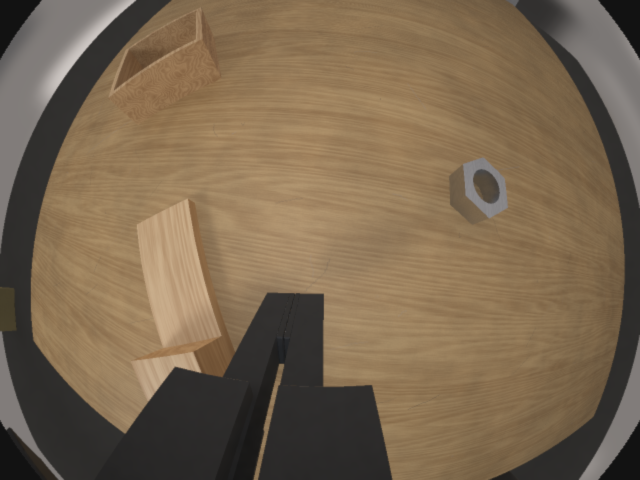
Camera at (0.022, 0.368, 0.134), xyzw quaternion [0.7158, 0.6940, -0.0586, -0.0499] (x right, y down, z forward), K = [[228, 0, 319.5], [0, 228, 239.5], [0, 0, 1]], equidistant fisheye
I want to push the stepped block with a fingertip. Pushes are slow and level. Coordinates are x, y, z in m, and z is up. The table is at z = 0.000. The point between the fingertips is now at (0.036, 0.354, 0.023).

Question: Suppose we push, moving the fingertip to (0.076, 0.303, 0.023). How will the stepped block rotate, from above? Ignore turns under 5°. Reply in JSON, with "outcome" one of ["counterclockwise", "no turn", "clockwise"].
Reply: {"outcome": "clockwise"}

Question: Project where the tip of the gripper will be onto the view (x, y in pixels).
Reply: (208, 370)

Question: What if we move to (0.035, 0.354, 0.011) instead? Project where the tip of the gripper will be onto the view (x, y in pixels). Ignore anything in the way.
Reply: (297, 299)

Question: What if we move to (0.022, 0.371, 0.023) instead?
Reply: (328, 275)
